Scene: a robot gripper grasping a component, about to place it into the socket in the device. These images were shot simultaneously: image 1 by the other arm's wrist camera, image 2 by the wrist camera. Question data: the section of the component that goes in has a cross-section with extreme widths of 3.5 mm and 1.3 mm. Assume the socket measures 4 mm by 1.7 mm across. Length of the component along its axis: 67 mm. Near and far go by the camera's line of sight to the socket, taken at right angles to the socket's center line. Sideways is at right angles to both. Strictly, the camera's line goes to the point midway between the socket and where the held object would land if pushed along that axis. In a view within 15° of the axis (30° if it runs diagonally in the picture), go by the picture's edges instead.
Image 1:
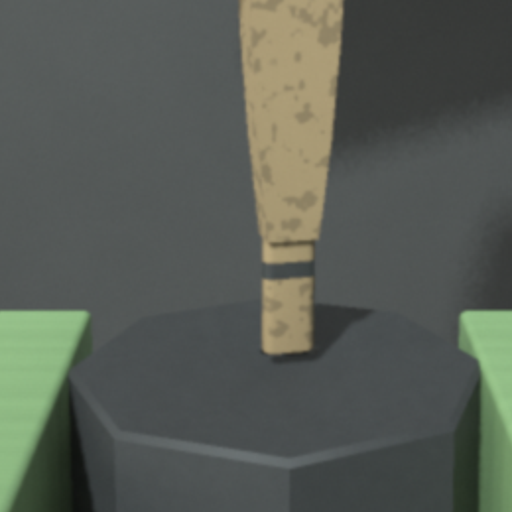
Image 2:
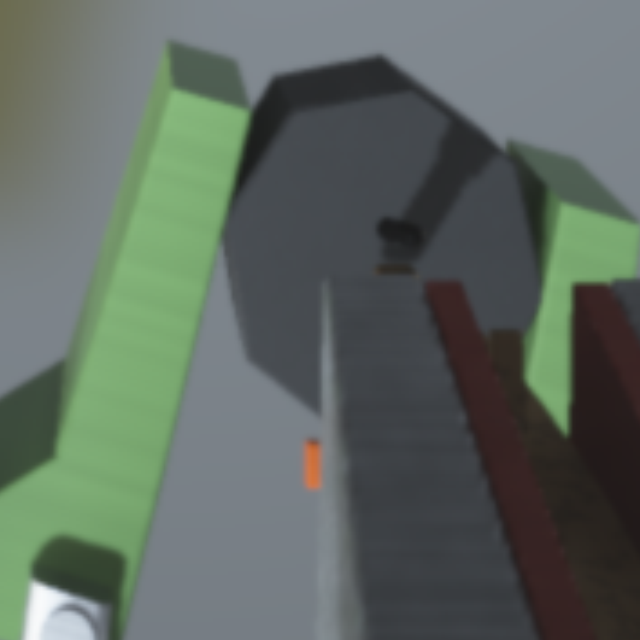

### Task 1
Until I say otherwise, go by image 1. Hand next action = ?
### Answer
Turn the component 12 degrees clockwise, as seen from its rear end. Move the component 3 mm farther from the camera. Then slide it straight in.

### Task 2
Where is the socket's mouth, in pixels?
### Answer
(289, 349)

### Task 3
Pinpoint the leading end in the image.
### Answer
(288, 348)

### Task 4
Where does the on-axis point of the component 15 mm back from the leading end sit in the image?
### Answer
(289, 129)

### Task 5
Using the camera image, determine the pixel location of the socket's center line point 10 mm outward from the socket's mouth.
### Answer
(289, 210)

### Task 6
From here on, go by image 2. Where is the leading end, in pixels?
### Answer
(394, 272)

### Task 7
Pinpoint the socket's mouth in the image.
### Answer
(400, 232)

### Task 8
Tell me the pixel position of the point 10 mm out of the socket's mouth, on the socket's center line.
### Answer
(423, 268)

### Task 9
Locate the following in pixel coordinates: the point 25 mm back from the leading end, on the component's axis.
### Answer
(461, 386)

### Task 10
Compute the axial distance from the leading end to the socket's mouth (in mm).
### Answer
1

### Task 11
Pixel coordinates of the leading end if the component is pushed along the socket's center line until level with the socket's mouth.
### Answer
(391, 267)

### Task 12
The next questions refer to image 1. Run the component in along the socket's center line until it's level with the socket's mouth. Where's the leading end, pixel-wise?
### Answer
(288, 365)
